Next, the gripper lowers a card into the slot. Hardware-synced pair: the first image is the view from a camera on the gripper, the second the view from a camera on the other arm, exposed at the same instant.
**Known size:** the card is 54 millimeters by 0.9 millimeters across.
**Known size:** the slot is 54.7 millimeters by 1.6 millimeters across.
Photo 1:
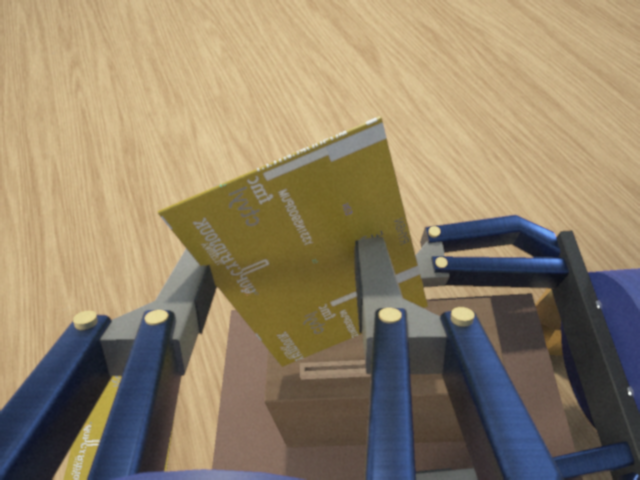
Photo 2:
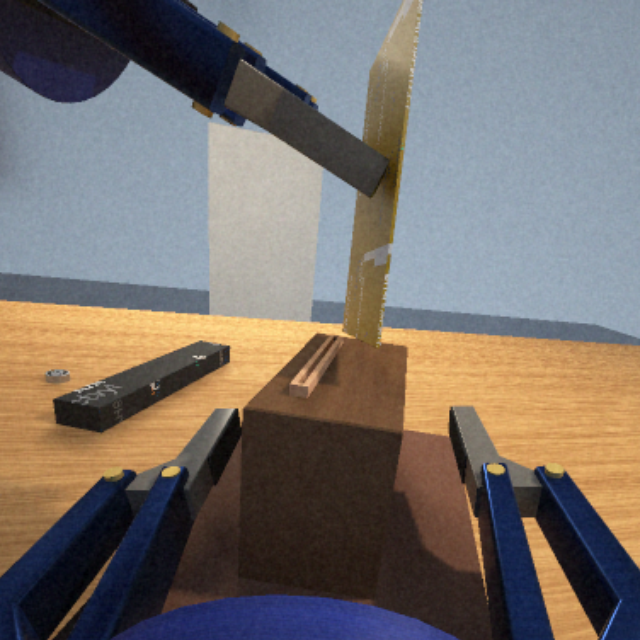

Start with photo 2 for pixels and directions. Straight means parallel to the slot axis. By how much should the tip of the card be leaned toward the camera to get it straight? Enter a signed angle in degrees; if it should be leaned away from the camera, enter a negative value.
-9.2°
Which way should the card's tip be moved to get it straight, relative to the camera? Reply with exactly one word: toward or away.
away
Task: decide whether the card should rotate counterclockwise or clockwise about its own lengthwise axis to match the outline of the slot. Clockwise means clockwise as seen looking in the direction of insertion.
clockwise
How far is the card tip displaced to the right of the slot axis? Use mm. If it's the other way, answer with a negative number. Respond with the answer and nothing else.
10
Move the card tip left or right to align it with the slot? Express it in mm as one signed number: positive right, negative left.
-10
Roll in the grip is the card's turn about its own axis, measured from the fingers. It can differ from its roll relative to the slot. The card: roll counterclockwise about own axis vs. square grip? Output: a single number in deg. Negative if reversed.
17.2
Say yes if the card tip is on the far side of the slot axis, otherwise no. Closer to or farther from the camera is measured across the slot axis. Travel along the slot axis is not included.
yes
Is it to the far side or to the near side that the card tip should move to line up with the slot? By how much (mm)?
near side, 8 mm
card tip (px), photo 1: (354, 336)
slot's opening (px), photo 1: (384, 365)
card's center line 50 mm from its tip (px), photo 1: (313, 254)
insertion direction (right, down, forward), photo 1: [0.11, 0.61, 0.78]
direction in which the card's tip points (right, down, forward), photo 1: [0.26, 0.58, 0.77]
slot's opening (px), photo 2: (321, 355)
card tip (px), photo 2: (357, 338)
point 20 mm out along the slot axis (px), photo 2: (328, 287)
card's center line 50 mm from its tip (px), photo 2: (377, 166)
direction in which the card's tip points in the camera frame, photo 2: [-0.12, 0.97, 0.22]
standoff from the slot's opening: 4 mm
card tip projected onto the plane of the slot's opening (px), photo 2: (355, 352)
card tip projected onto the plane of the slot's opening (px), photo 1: (355, 342)
